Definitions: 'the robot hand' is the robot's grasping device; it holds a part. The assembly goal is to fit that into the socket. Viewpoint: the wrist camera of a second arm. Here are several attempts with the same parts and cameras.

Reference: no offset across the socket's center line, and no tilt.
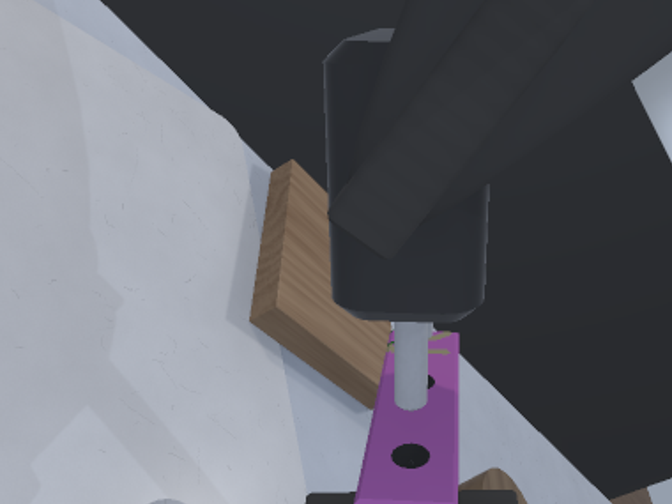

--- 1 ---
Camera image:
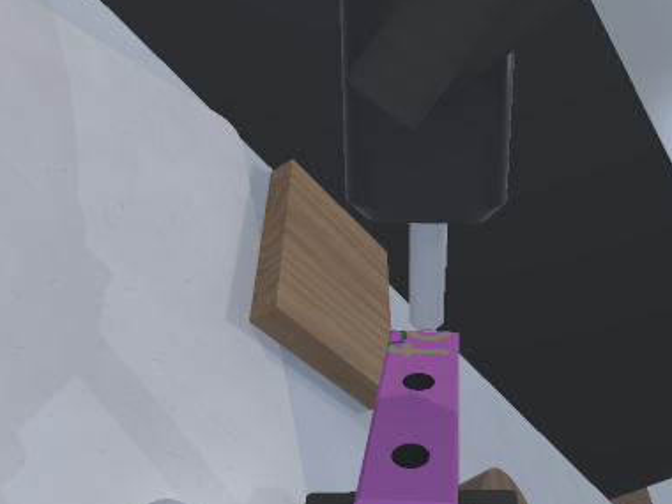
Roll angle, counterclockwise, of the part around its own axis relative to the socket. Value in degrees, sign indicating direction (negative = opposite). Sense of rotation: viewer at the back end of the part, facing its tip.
0

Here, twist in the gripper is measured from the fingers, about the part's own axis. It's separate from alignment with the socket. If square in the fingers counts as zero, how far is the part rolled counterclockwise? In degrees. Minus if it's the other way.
0

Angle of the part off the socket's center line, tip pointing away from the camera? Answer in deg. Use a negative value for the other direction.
0

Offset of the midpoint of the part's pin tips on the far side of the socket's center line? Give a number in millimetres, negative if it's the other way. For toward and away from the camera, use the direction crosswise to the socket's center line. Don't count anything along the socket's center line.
-0.2

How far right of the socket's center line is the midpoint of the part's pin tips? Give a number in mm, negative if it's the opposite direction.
2.0

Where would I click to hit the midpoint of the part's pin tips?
(429, 294)

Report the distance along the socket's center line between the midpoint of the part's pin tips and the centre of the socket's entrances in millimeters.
20.2 mm

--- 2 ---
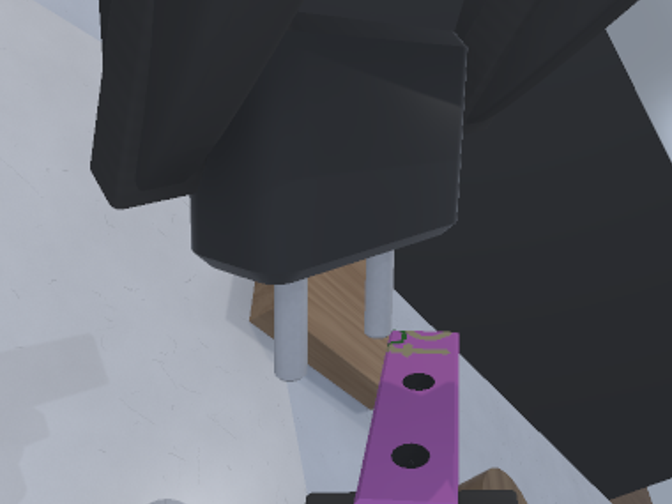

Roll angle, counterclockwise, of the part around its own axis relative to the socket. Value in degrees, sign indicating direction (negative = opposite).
-32

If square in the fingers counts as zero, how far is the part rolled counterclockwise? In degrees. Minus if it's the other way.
10

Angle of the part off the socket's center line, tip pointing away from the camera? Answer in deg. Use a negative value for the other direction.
-5

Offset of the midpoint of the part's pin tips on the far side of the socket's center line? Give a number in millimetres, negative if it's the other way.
2.2

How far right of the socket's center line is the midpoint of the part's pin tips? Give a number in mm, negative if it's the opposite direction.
-11.5

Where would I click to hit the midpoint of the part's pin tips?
(337, 353)

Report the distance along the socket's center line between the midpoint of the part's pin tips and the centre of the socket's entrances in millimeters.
9.7 mm

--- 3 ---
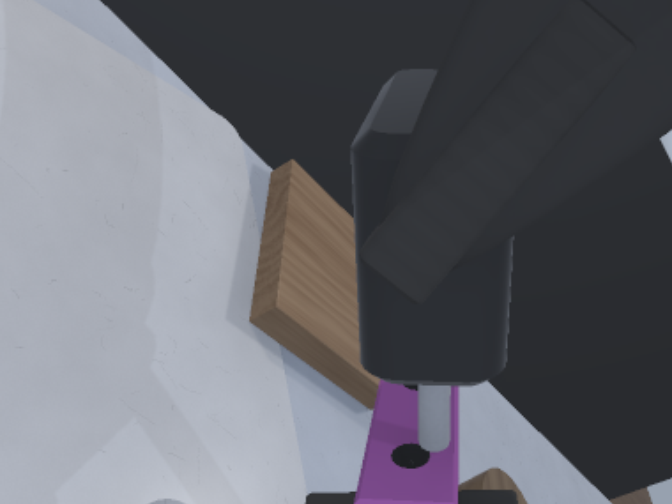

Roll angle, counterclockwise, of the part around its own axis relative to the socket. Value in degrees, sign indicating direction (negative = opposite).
0

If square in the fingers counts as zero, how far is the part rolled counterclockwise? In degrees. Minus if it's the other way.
0

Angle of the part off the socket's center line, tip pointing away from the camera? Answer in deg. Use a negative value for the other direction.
5

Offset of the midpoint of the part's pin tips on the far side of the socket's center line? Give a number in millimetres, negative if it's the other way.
2.3

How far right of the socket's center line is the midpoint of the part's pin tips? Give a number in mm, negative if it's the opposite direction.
3.2

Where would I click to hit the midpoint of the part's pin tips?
(436, 401)

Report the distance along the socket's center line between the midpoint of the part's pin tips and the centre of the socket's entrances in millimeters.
1.1 mm

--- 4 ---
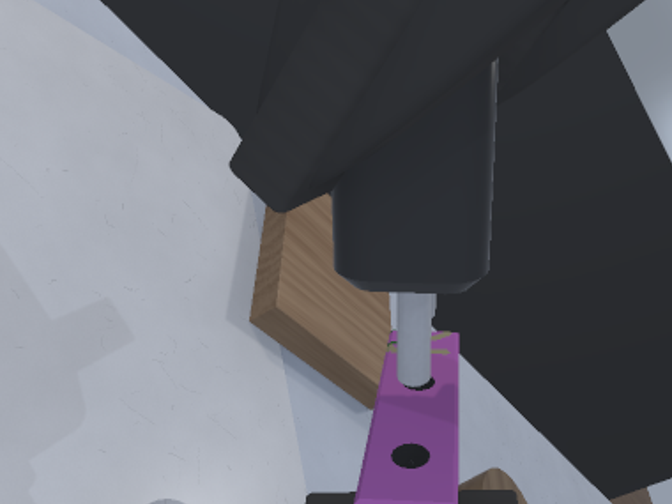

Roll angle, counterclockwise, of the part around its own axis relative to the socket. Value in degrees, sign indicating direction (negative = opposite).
0

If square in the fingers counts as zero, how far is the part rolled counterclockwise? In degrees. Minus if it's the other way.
20

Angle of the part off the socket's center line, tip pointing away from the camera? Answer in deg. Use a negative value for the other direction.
0

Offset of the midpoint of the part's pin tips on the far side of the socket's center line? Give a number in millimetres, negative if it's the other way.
0.0

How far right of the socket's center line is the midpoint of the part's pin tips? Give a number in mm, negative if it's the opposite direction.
0.4

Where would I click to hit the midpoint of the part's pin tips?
(418, 345)

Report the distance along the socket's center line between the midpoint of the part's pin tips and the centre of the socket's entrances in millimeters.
11.9 mm
